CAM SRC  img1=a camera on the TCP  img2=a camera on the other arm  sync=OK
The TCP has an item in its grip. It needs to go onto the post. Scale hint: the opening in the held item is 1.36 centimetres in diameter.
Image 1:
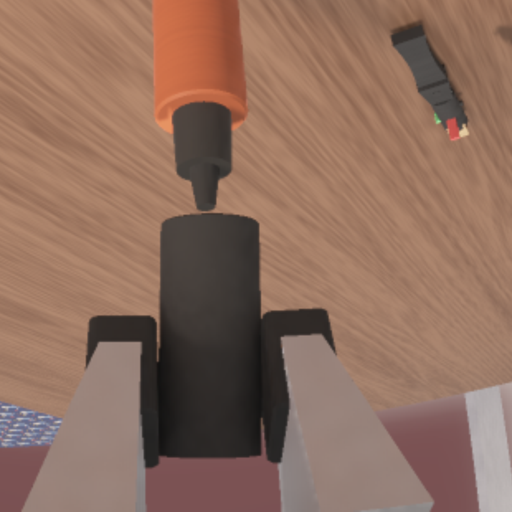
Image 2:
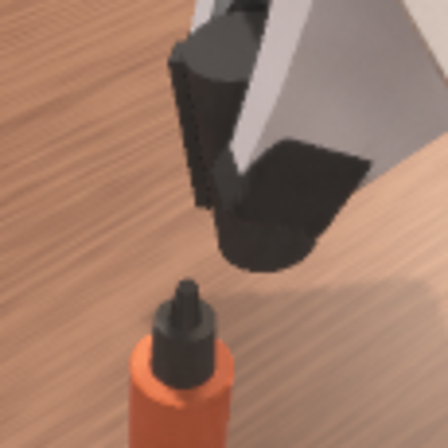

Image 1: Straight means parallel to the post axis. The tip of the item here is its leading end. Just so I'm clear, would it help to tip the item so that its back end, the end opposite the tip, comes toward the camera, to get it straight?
Yes
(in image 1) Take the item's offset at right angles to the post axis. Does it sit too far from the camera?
No.
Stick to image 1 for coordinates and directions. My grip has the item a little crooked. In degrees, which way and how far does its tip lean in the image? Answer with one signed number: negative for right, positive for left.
-3°
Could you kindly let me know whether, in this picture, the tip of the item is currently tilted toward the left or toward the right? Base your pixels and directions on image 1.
The tip is tilted toward the right.
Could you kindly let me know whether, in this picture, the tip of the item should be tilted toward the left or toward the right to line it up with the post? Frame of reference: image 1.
The tip should be tilted toward the left.
